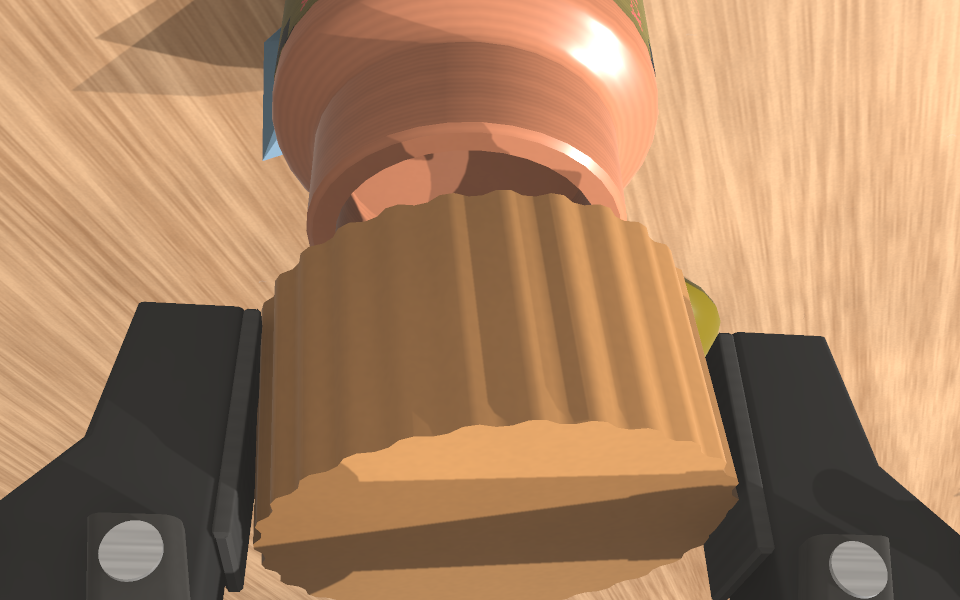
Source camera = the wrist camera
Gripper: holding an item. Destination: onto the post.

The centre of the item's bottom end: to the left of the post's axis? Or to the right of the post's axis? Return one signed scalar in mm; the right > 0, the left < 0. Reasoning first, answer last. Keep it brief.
Leading end at x=475, y=329, post at x=467, y=241
Gap along the axis ≈ 14.8 mm
Pushed straight on, it lands at x=473, y=217
Its miss has a component of 6.5 px to the right
Scale that way ≈ 9.0 px/mm
Offset = 6.5 / 9.0 = 0.7 mm
Answer: 0.7
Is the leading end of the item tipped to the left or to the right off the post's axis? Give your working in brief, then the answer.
Leading end at x=475, y=329
20 mm back along its center line: x=496, y=516
If it were straight, that would be at x=478, y=516
The difference has a component of 18.2 px to the right
At about 11.18 px/mm, that's 18.2 / 11.18 = 1.6 mm
Its back end leans asin(1.6 / 20) = 5° that way, so its leading end points to the left
Answer: Left
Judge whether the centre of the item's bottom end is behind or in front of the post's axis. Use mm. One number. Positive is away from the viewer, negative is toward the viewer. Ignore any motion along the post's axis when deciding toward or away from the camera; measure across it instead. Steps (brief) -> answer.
Leading end at x=475, y=329, post at x=467, y=241
Gap along the axis ≈ 14.8 mm
Pushed straight on, it lands at x=473, y=217
Its miss has a component of 24.6 px toward the viewer
Scale that way ≈ 5.72 px/mm
Offset = 24.6 / 5.72 = 4.3 mm
Answer: -4.3
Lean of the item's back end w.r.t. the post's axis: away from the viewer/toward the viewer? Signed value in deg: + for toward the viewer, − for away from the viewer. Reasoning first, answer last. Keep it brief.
Leading end at x=475, y=329
20 mm back along its center line: x=496, y=516
If it were straight, that would be at x=478, y=516
The difference has a component of 1.0 px away from the viewer
At about 4.49 px/mm, that's 1.0 / 4.49 = 0.2 mm
Its back end leans asin(0.2 / 20) = 1° that way, so its leading end points toward the viewer
Answer: -1
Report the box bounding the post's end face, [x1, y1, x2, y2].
[313, 132, 620, 326]
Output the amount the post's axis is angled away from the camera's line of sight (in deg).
51 deg
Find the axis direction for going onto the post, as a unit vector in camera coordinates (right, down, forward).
[-0.02, -0.82, 0.58]
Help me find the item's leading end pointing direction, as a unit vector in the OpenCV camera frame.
[-0.10, -0.82, 0.57]
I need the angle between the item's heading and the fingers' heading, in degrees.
5 deg
